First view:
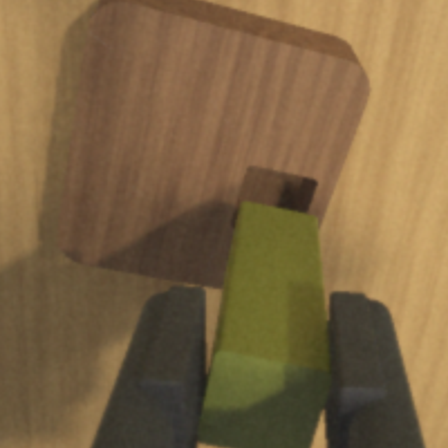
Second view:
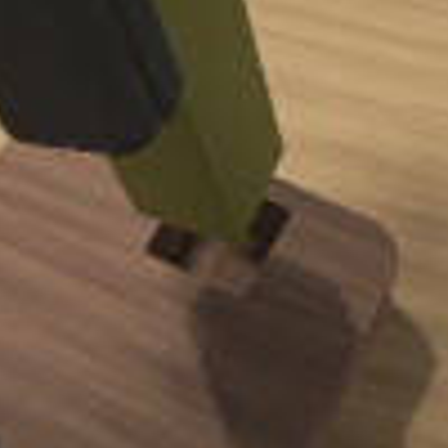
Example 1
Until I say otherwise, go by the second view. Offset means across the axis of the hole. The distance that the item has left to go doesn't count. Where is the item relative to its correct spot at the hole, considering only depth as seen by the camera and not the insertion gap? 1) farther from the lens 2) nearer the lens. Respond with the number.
2
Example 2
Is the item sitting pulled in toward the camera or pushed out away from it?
Pulled in toward the camera, 2 mm.
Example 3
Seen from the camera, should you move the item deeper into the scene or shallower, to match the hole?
Deeper
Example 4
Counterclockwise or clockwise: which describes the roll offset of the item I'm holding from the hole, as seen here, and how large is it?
Counterclockwise, 3°.
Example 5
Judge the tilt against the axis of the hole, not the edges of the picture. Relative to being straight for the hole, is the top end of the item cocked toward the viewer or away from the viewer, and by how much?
Toward the viewer, 4°
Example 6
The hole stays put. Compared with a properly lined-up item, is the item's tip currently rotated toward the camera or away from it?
The tip is rotated 4° away from the camera.
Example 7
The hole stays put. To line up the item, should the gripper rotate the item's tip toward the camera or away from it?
Rotate the tip 4° toward the camera.
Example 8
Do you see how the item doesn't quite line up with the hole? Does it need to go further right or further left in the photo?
It needs to go further right.
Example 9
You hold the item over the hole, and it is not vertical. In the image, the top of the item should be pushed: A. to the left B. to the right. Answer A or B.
B
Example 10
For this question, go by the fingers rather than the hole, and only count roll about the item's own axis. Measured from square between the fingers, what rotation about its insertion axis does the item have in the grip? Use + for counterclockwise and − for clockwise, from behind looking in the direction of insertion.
-11°
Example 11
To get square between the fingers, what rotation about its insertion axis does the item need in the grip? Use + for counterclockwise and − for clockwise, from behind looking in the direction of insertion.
11°
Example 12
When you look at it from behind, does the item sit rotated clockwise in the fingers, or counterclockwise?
clockwise
